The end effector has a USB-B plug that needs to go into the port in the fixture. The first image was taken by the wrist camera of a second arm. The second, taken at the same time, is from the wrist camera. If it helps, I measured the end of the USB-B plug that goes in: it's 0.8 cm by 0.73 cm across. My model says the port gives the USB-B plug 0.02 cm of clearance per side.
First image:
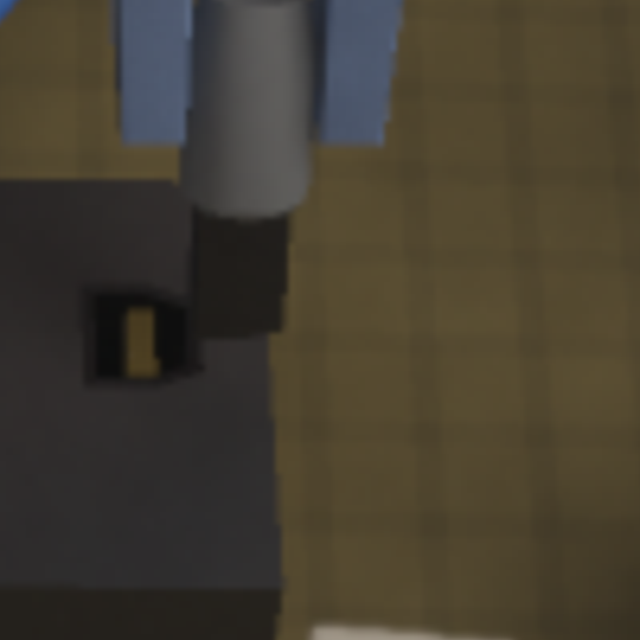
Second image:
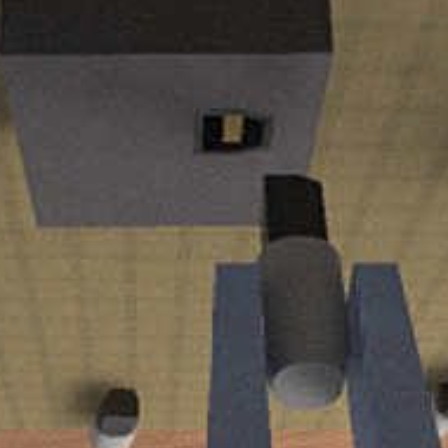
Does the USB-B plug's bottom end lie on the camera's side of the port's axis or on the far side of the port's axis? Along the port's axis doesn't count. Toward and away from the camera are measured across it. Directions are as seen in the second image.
far side
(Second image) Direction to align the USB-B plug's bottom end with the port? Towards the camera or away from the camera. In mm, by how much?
towards, 3.9 mm
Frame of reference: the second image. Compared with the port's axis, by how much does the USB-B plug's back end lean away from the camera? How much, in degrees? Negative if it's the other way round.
-19
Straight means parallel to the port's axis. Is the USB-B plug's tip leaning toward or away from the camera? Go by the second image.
It's leaning away from the camera.
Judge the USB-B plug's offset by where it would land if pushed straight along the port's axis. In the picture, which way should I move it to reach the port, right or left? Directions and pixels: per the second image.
left
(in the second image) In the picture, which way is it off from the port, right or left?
right
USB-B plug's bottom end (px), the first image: [236, 313]
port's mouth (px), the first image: [141, 336]
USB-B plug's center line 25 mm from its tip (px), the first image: [251, 40]
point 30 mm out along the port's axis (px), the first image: [162, 94]
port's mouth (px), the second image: [233, 133]
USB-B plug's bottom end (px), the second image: [290, 197]
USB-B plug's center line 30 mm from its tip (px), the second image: [307, 385]
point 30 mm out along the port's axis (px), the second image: [240, 357]
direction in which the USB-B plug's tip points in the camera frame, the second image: [0.00, -0.77, 0.64]
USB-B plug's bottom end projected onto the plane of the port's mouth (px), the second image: [287, 146]
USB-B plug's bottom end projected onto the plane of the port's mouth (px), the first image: [229, 368]
